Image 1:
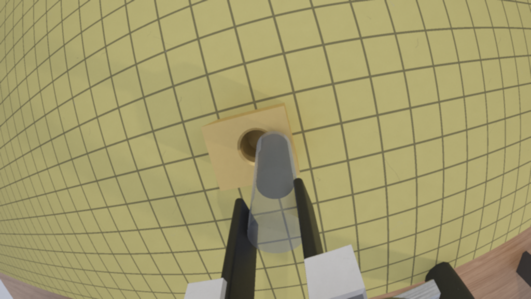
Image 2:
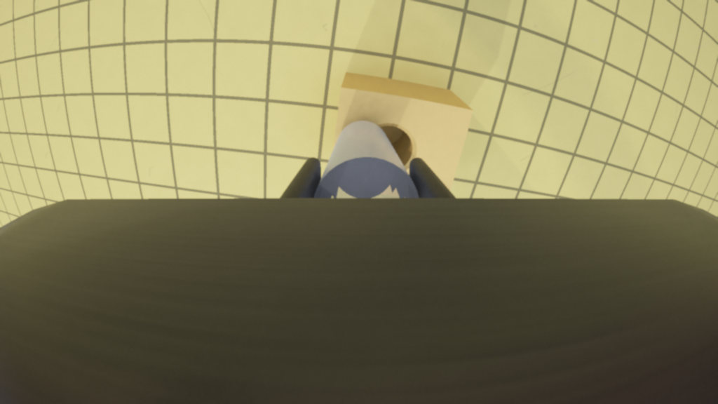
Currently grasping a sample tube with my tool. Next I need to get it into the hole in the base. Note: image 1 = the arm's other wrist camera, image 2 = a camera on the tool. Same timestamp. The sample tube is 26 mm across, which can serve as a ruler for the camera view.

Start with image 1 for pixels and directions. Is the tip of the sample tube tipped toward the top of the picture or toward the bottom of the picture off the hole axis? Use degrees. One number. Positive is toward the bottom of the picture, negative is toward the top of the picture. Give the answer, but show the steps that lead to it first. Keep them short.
Tip at (273, 146)
50 mm back along its center line: (275, 181)
If it were straight, that would be at (269, 166)
The difference has a component of 16.0 px toward the bottom of the picture
At about 1.63 px/mm, that's 16.0 / 1.63 = 9.8 mm
Its tail end leans asin(9.8 / 50) = 11° that way, so its tip points toward the top of the picture
=> -11
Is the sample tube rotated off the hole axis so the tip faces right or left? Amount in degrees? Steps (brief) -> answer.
Tip at (273, 146)
50 mm back along its center line: (275, 181)
If it were straight, that would be at (269, 166)
The difference has a component of 6.0 px right
At about 1.73 px/mm, that's 6.0 / 1.73 = 3.5 mm
Its tail end leans asin(3.5 / 50) = 4° that way, so its tip points left
=> 4° left
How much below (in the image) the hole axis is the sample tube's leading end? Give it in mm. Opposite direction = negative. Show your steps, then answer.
Tip at (273, 146), hole at (256, 147)
Gap along the axis ≈ 2.6 mm
Pushed straight in, it lands at (273, 145)
Its miss has a component of 1.8 px toward the top of the picture
Scale that way ≈ 1.25 px/mm
Offset = 1.8 / 1.25 = 1.4 mm
=> -1.4
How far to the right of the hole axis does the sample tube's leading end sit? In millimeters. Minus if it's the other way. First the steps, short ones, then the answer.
Tip at (273, 146), hole at (256, 147)
Gap along the axis ≈ 2.6 mm
Pushed straight in, it lands at (273, 145)
Its miss has a component of 17.6 px right
Scale that way ≈ 1.28 px/mm
Offset = 17.6 / 1.28 = 13.8 mm
=> 13.8
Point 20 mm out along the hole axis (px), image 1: (252, 153)
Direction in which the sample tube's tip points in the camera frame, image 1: [0.01, -0.43, 0.90]
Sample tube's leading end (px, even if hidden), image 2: (362, 145)
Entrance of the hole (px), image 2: (387, 151)
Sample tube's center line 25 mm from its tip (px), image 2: (363, 155)
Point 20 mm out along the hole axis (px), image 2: (390, 167)
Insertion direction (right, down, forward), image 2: [0.01, -0.52, 0.86]
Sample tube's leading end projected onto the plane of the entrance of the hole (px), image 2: (362, 143)
